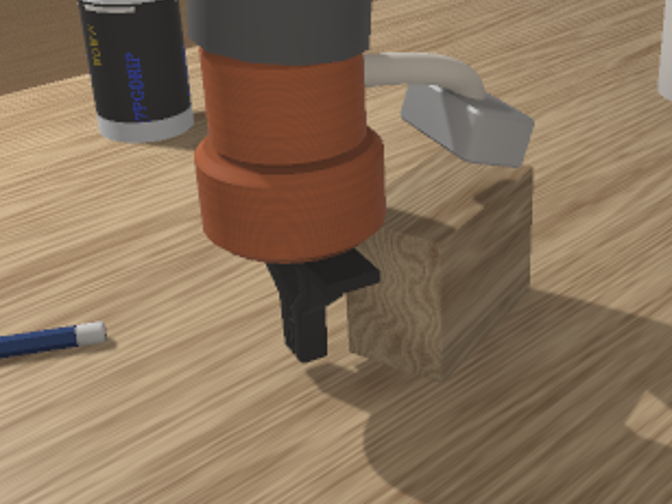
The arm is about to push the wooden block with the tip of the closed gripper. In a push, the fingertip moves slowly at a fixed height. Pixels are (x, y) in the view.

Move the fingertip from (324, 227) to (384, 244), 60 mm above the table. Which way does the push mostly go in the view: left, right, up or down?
right

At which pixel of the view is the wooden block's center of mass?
(443, 257)

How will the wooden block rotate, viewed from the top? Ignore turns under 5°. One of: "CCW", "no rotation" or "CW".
CCW
